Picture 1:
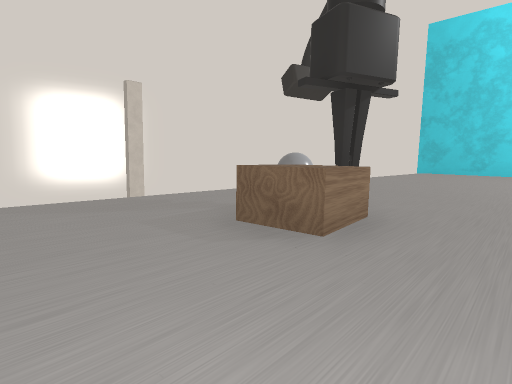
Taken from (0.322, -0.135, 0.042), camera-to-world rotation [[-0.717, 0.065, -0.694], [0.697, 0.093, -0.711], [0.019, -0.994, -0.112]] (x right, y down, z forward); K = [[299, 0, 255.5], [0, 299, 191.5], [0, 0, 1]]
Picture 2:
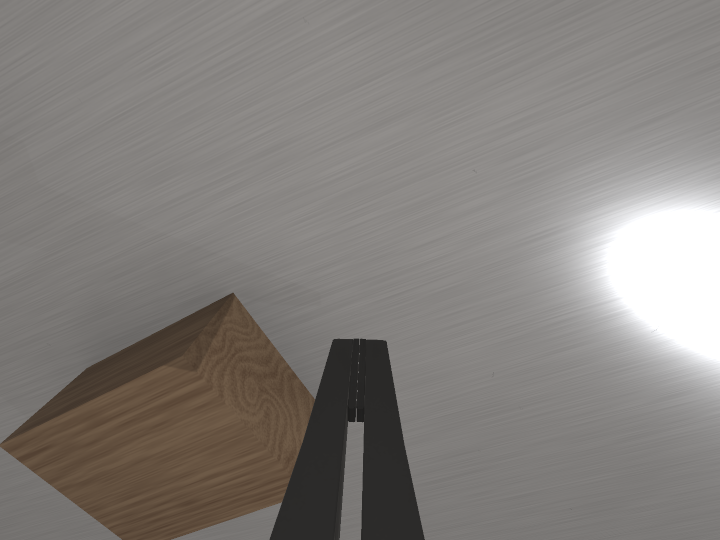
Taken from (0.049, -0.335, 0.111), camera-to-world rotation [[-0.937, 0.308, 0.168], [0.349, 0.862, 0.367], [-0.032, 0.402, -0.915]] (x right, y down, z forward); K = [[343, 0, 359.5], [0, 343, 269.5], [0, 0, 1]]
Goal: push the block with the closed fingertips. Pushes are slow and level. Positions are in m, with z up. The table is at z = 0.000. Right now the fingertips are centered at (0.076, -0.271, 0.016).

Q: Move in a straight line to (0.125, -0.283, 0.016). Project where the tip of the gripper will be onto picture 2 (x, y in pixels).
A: (213, 355)

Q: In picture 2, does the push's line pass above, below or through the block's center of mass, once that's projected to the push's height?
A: Above it

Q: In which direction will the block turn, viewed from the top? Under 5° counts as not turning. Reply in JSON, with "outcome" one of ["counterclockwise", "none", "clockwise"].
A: {"outcome": "counterclockwise"}

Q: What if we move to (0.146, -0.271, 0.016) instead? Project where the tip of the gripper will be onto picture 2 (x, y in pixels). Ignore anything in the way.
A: (181, 396)

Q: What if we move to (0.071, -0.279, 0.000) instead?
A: (366, 297)

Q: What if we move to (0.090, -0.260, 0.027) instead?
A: (330, 401)

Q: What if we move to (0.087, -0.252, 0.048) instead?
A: (342, 479)

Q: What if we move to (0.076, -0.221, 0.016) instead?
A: (404, 444)

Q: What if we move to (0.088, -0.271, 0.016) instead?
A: (326, 354)
